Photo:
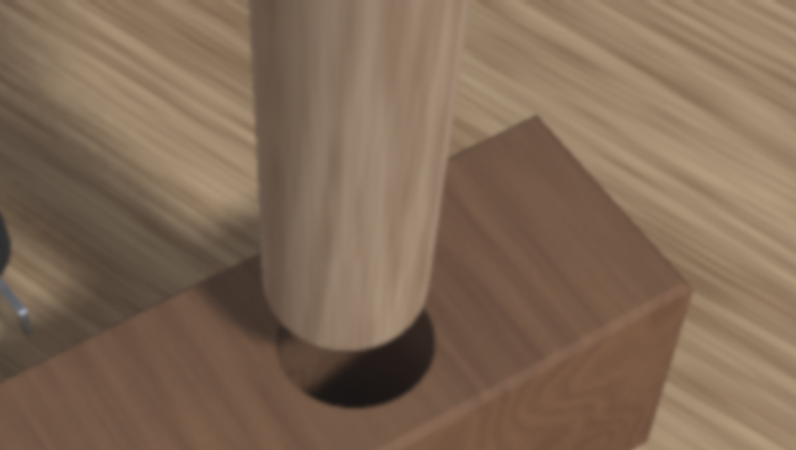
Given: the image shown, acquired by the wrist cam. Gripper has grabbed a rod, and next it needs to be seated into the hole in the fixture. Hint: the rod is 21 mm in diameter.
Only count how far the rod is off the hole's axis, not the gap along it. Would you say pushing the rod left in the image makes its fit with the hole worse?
Yes
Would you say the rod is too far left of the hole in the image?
Yes
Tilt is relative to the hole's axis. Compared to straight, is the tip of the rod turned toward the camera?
No
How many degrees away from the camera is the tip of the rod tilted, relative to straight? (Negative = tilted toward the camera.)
7°
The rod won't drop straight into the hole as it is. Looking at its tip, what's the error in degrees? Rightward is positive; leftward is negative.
-2°
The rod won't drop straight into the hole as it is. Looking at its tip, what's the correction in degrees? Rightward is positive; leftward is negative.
+2°
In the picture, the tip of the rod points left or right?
left
